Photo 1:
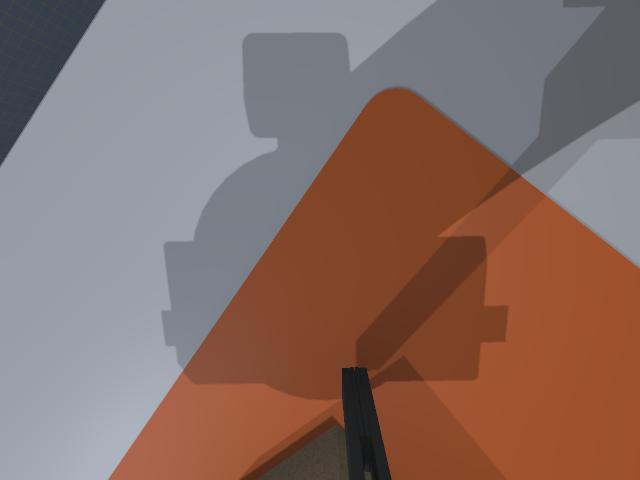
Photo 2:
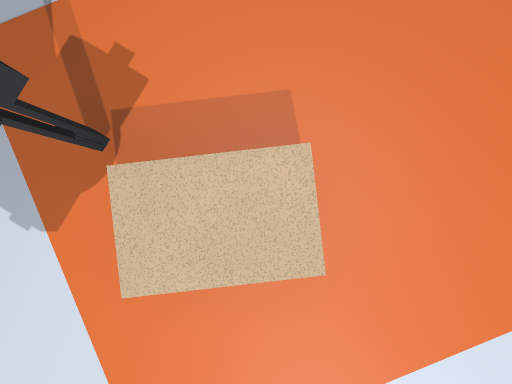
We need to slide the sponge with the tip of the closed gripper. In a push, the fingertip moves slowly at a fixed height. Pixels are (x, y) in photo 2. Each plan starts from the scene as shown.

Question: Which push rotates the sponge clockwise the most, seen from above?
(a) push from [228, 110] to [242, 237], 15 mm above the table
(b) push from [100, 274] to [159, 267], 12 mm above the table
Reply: (a)

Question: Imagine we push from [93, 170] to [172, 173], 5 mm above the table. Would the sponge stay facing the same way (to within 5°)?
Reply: No.

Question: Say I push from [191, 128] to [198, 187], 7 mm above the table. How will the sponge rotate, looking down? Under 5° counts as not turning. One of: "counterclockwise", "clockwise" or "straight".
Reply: counterclockwise

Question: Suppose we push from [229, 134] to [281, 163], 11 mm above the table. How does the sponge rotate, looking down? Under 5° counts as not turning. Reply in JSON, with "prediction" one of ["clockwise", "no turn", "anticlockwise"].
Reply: {"prediction": "clockwise"}

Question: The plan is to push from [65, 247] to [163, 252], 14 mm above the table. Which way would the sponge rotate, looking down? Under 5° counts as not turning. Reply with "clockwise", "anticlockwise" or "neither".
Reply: anticlockwise

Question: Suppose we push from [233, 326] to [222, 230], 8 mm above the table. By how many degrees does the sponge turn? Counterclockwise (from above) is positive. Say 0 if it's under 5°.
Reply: 0

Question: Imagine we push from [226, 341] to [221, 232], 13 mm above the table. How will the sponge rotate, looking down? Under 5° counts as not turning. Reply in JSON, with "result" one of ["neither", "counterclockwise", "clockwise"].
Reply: {"result": "neither"}

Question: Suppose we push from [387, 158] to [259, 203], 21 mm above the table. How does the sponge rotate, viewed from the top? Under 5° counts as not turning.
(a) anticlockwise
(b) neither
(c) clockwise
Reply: b

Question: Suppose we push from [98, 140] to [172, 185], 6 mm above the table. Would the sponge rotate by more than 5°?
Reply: Yes

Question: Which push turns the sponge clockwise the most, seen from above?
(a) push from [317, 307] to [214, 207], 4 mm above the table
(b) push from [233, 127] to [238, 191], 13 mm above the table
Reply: (b)

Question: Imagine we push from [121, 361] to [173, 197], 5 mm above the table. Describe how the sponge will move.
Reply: It slides, and turns clockwise by about 30° (seen from above).

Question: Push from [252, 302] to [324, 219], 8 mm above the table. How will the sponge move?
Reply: It slides, and turns counterclockwise by about 25° (seen from above).

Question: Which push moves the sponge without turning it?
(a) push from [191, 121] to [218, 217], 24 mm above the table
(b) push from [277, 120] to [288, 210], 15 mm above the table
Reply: (a)
